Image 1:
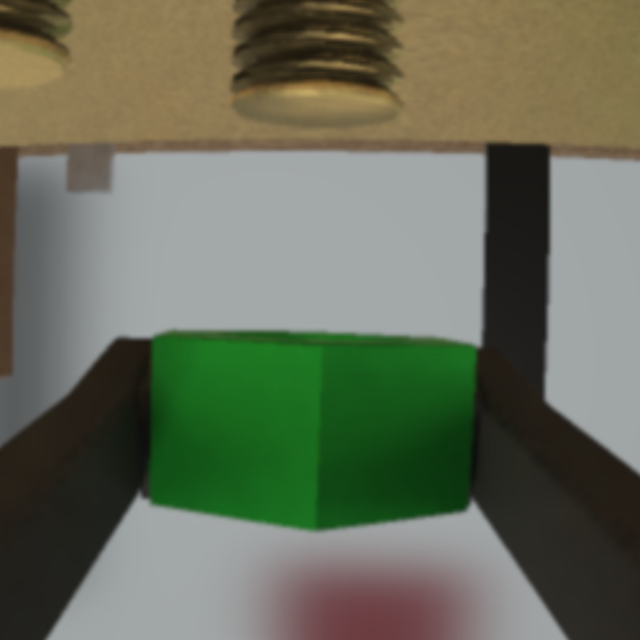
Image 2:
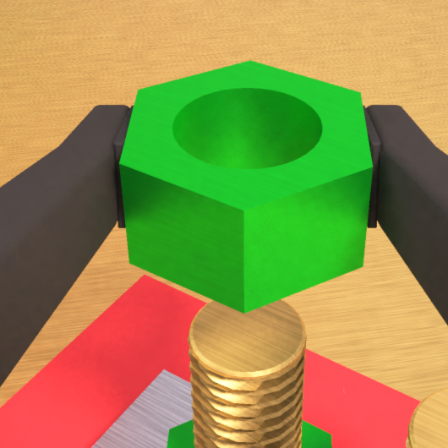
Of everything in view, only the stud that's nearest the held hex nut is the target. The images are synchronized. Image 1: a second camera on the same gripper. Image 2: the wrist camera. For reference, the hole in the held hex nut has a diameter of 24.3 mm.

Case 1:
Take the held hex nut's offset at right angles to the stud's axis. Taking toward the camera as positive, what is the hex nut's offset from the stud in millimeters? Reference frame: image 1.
4 mm

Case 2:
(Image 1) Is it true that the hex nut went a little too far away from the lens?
No

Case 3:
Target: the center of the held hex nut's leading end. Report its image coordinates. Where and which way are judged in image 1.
(311, 336)

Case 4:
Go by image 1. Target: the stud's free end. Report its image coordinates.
(316, 113)

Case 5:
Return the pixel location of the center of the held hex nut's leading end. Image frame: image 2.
(247, 223)

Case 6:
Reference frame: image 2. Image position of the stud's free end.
(247, 329)

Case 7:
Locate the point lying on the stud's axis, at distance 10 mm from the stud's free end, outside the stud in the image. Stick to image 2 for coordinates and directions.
(247, 292)

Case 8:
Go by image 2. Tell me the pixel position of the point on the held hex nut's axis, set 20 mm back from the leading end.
(247, 127)

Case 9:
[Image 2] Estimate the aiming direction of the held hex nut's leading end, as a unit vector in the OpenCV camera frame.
[0.00, 0.83, 0.56]

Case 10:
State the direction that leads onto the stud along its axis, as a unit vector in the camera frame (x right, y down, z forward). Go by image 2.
[0.00, 0.83, 0.56]

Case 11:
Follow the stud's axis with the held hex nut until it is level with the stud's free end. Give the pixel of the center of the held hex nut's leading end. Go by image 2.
(247, 343)

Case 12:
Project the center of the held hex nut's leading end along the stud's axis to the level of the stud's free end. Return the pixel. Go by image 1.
(316, 107)

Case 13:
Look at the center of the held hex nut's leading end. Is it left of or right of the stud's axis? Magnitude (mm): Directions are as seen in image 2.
0 mm
